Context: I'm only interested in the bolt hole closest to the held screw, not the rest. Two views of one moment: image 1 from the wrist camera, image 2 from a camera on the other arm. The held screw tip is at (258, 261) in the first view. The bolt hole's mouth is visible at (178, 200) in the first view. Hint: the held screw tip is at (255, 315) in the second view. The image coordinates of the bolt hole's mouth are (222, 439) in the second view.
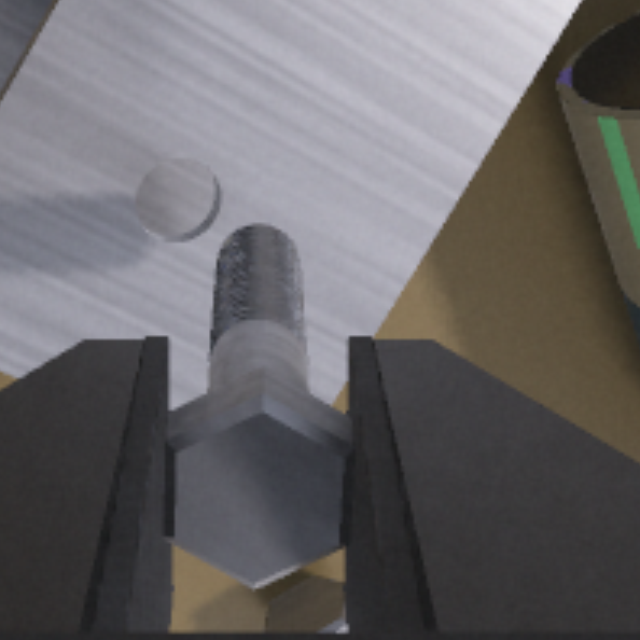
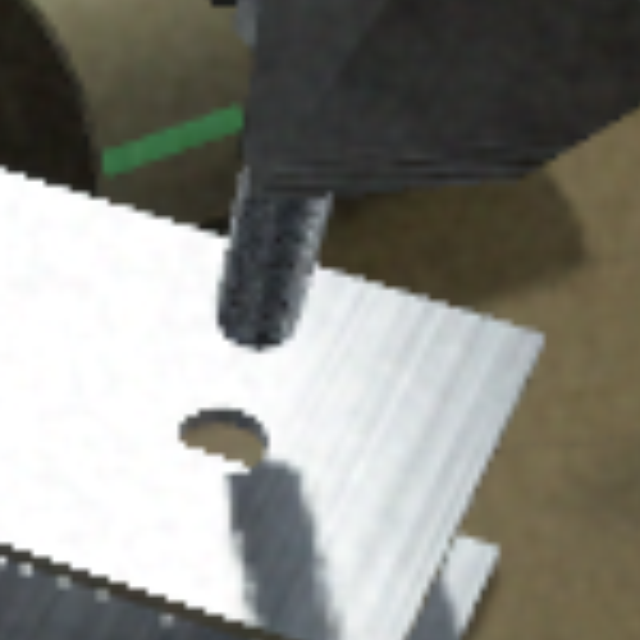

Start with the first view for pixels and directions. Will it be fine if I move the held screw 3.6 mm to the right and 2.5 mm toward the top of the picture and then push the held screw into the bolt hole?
No. That move goes the wrong way. Swing the held screw's back end 18° to the right, pivoting on its tip. Move the held screw 3.6 mm to the left and 2.5 mm toward the top of the picture. Then push it straight in.
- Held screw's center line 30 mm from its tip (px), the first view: (258, 447)
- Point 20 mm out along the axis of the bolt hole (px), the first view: (262, 293)
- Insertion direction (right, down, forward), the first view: [-0.31, -0.30, 0.90]
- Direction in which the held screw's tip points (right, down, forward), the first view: [0.00, -0.31, 0.95]
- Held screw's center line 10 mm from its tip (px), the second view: (275, 234)
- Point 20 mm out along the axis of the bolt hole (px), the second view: (244, 211)
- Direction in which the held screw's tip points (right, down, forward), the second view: [-0.09, 0.40, 0.91]
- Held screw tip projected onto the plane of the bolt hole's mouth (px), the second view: (246, 400)
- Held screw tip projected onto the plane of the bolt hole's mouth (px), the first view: (226, 227)
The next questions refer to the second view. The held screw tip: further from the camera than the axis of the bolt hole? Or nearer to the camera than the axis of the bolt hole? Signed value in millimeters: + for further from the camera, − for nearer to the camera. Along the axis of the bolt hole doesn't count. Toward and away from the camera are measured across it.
4.2
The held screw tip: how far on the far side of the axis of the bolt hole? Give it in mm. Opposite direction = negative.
4.2
